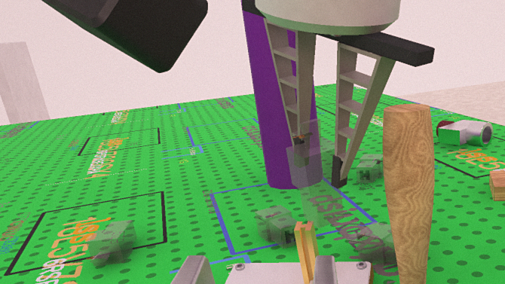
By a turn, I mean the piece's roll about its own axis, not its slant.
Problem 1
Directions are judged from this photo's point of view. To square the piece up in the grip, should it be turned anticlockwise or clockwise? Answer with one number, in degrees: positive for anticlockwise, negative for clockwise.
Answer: 13.8
